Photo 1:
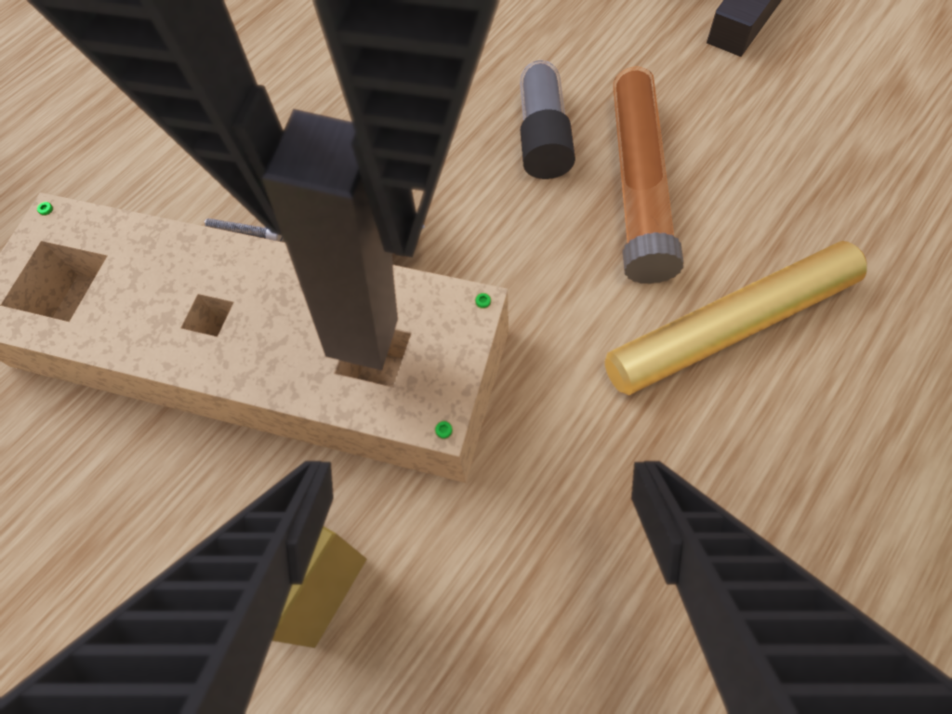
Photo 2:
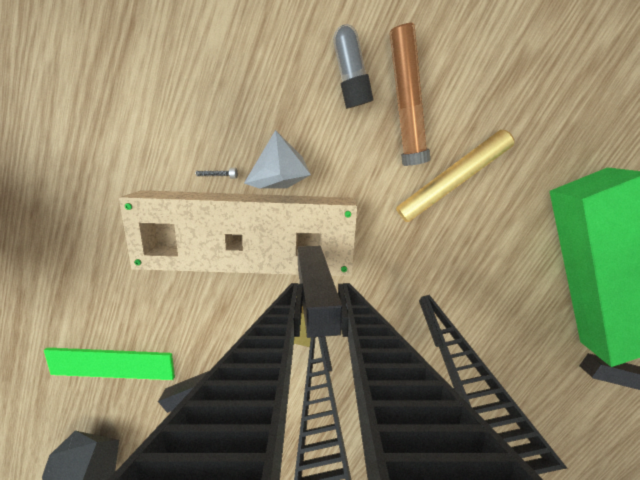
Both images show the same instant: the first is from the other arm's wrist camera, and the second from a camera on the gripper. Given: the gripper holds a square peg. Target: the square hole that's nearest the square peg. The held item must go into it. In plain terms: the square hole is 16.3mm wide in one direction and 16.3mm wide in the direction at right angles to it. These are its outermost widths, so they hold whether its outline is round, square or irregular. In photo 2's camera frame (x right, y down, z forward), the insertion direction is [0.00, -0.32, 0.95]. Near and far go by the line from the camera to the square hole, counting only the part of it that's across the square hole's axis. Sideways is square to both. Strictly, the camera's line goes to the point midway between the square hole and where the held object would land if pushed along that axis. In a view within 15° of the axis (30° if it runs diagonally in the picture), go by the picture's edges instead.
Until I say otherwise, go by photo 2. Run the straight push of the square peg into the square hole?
No. Swing the square peg's rear end 7 degrees left, pivoting on its leading end. Turn it 2 degrees clockwise, as seen from its rear end. Move the square peg 0.8 mm left and 2.5 mm towards the camera. Then guide it straight in.
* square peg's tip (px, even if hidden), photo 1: (362, 339)
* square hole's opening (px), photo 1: (373, 352)
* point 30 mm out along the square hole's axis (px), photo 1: (348, 296)
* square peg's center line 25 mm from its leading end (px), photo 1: (351, 289)
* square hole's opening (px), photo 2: (308, 245)
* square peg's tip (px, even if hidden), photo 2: (309, 256)
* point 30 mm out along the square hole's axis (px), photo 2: (307, 263)
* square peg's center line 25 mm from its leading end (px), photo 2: (313, 274)
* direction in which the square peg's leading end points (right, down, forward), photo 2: [-0.11, -0.32, 0.94]
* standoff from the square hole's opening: 13.6 mm
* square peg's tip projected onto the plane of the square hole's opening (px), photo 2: (309, 248)
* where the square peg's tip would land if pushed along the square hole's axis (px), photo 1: (372, 362)
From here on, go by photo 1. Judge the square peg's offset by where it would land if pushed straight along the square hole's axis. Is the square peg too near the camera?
Yes
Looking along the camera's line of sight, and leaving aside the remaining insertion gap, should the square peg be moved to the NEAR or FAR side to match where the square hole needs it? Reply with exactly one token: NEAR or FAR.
FAR
